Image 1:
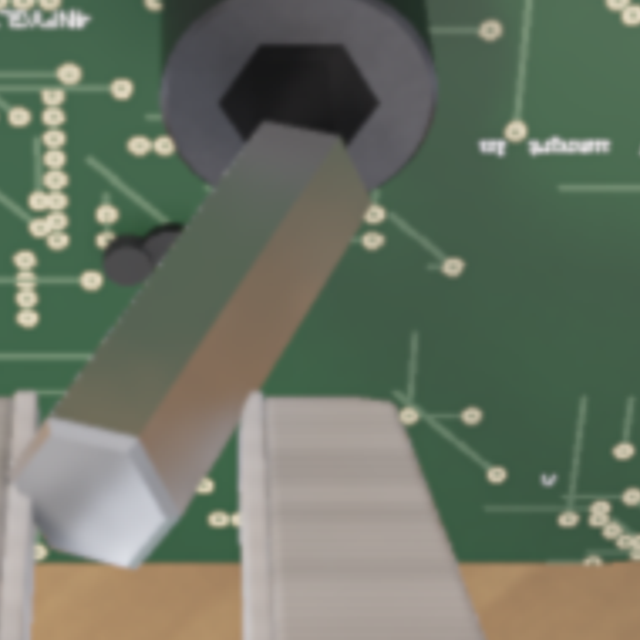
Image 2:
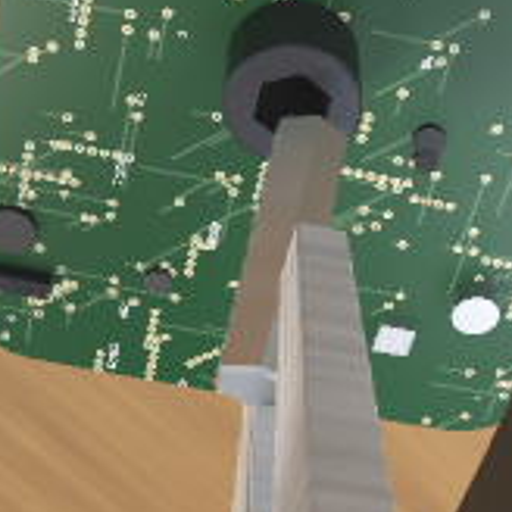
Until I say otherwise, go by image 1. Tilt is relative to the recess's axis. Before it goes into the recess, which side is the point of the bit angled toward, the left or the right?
It's angled toward the right.

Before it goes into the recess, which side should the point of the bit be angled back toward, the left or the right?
It should be angled back toward the left.

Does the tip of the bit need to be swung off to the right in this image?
No.

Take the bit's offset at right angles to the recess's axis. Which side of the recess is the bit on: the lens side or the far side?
the far side

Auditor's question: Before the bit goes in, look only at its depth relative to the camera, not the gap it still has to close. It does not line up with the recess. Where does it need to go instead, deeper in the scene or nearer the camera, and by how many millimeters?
Nearer the camera, 2.2 mm

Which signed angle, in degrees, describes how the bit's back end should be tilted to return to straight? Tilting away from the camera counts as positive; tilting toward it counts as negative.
+8.0°

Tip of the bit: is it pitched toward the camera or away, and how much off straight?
Away, 8.0°
